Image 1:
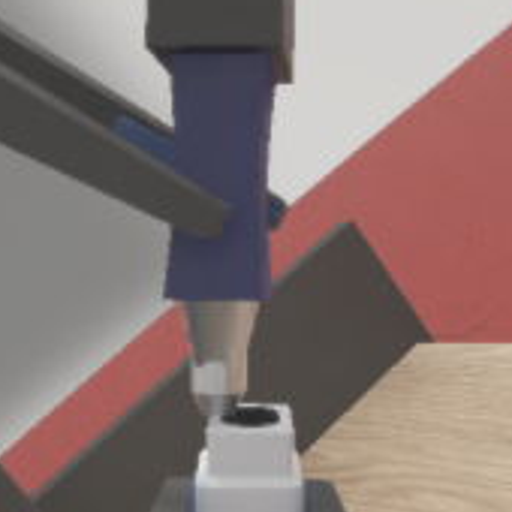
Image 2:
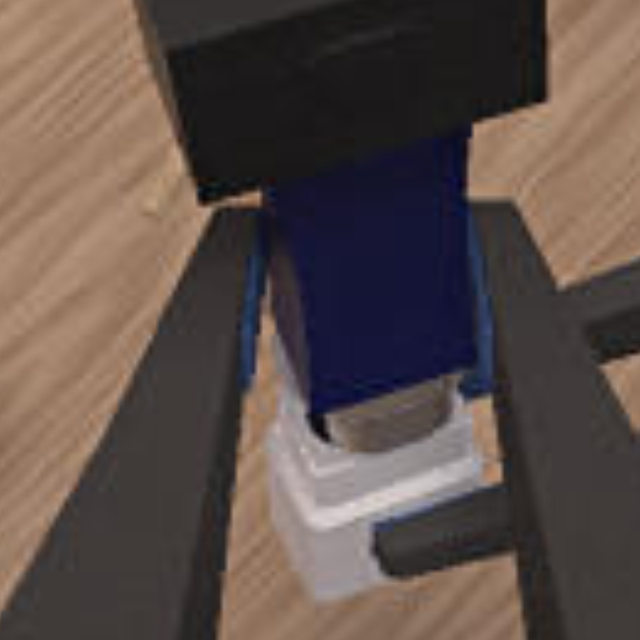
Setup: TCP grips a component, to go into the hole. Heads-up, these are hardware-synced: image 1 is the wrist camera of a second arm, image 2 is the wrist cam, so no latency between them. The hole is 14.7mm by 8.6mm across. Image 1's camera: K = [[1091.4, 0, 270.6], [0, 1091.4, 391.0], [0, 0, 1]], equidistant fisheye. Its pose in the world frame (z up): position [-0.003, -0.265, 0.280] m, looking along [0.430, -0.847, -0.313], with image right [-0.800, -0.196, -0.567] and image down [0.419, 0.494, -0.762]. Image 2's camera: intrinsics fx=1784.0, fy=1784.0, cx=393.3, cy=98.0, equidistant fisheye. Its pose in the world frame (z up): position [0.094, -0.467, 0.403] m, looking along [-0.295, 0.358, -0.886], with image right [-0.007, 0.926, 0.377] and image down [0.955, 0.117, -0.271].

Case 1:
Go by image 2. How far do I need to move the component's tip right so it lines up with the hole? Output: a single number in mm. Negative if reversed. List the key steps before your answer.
Tip at (393, 432), hole at (373, 405)
Gap along the axis ≈ 0.5 mm
Pushed straight in, it lands at (393, 435)
Its miss has a component of 20.2 px right
Scale that way ≈ 9.56 px/mm
Offset = 20.2 / 9.56 = 2.1 mm
So: -2.1
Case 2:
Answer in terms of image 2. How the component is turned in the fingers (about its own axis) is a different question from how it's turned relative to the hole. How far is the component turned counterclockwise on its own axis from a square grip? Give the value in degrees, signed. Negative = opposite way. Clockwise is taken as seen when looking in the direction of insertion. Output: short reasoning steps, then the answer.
Across its tip, its midline runs from (359, 444) to (428, 421)
Square in the fingers, that would run from (357, 435) to (430, 430)
So it's rolled about 18° counterclockwise
So: 18
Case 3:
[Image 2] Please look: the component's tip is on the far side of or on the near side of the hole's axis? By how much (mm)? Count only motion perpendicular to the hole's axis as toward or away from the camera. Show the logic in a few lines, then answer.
Image 2: tip at (393, 432), hole at (373, 405)
Image 1: tip at (218, 412), hole at (250, 416)
Let g be the gap along the axis, d the offset away from image 2's camera, and s the offset to the right in image 2
s ≈ 2.1 mm
In image 2 it looks -2.9 mm out along the axis: 0.61 g + 0.79 d - 0.01 s = -2.9
In image 1 it looks 0.4 mm out along the axis: 0.98 g - 0.09 d - 0.2 s = 0.4
Solving: g = 0.5 mm, d = -4.0 mm
So: near side, 4.0 mm
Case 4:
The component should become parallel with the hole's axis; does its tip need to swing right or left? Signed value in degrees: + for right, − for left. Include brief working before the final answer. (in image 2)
Tip at (393, 432)
50 mm back along its center line: (343, 86)
If it were straight, that would be at (395, 70)
The difference has a component of 51.6 px left
At about 12.01 px/mm, that's 51.6 / 12.01 = 4.3 mm
Its tail end leans asin(4.3 / 50) = 5° that way, so its tip points right
So: -5
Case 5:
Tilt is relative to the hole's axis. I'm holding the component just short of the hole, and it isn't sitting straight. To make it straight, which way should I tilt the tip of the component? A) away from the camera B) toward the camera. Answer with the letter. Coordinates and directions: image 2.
B
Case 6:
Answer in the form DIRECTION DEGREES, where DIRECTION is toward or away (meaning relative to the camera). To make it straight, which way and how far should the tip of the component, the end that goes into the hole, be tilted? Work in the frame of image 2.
toward 2
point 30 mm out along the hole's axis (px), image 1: (253, 210)
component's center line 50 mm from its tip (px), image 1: (225, 72)
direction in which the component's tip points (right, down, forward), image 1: [-0.02, 0.99, 0.10]
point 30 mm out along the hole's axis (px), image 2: (371, 207)
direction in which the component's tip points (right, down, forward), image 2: [0.08, 0.71, 0.70]
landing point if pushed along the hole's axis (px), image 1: (218, 416)
